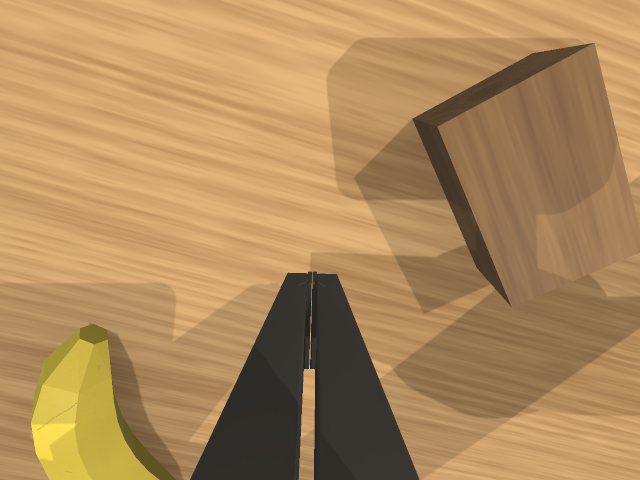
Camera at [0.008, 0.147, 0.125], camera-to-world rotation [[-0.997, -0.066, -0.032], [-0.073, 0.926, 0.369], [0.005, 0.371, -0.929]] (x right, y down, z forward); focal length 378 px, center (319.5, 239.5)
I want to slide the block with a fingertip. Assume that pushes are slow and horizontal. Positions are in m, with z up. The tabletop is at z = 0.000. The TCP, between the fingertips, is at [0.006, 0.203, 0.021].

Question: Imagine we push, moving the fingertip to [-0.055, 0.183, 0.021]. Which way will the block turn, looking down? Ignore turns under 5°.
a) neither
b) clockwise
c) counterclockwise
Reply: c

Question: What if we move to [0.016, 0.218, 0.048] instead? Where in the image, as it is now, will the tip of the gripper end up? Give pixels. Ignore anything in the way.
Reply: [267, 380]

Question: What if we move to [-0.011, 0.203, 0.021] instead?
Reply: [364, 287]

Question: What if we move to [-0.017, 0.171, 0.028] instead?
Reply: [403, 191]

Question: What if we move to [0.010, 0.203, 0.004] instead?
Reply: [301, 260]
